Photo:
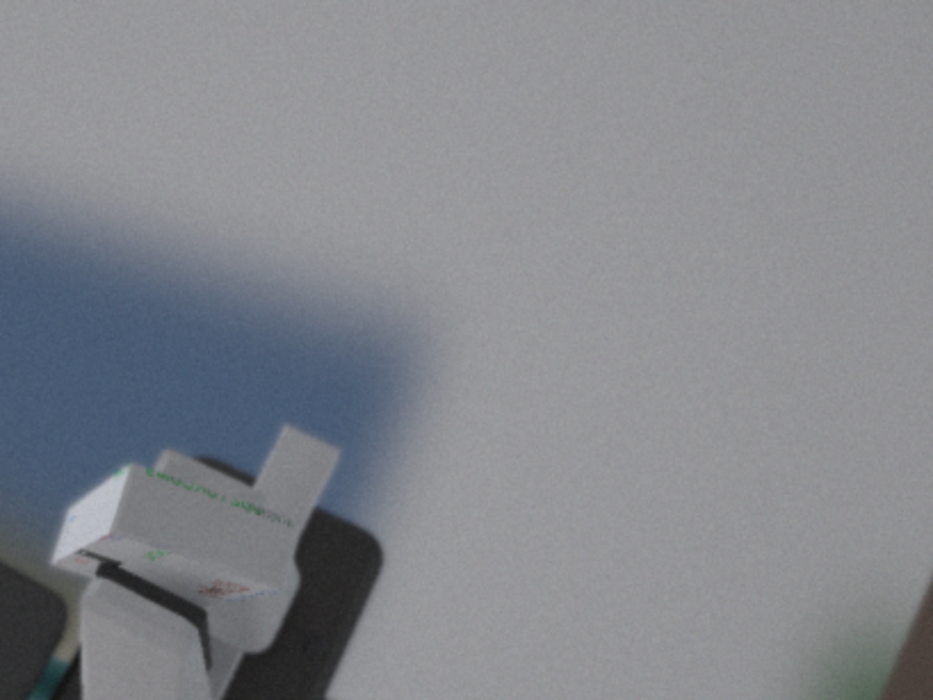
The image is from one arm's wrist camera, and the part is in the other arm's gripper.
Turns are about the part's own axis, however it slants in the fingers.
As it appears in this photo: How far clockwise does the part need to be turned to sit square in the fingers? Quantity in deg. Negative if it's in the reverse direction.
12
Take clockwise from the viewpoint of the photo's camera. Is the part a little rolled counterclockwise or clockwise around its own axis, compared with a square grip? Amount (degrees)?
12° counterclockwise
